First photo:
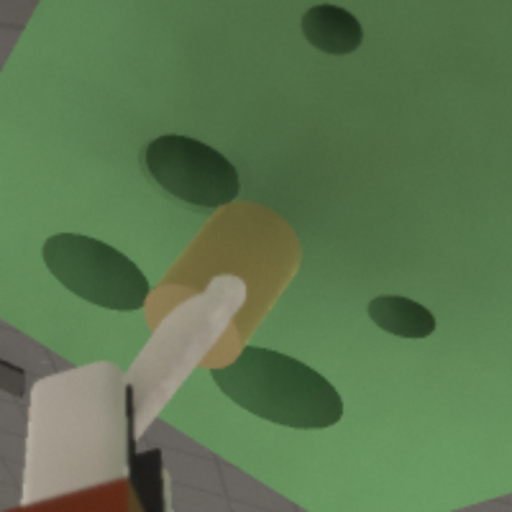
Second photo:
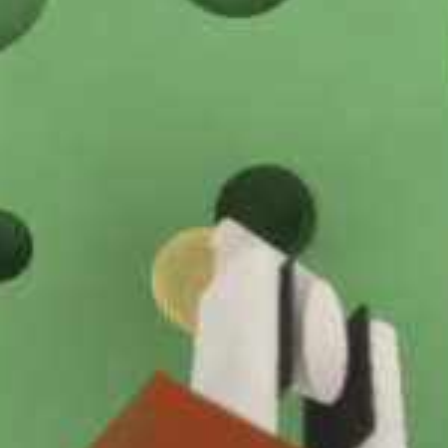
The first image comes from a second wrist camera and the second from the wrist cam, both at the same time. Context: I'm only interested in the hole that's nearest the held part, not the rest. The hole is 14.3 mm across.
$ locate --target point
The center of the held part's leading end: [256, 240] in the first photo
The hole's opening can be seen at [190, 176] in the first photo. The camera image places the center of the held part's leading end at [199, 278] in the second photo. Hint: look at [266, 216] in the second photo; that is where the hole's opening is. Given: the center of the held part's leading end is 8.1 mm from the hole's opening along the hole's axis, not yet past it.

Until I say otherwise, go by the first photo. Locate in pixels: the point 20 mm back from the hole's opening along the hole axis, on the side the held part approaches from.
[132, 285]

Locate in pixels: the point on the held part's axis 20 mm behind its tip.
[184, 336]

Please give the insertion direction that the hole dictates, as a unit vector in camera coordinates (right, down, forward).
[0.42, -0.78, 0.46]

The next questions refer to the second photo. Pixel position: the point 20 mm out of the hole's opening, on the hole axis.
[285, 214]

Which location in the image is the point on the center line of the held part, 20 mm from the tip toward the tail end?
[243, 300]

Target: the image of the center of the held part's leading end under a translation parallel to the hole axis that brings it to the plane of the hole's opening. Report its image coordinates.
[195, 276]

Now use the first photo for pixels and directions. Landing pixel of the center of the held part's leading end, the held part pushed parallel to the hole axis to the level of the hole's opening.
[277, 196]

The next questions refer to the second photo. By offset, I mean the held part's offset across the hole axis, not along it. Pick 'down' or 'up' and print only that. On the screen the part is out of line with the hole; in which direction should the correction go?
up

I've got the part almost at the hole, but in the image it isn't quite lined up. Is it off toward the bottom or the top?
bottom

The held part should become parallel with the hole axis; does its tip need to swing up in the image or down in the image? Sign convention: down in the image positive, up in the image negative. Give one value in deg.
5.8

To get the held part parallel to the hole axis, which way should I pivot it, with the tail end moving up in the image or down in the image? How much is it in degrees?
5.8° up

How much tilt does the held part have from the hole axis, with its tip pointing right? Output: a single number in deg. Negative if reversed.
-11.2

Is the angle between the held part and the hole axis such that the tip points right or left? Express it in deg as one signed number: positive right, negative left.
-11.2
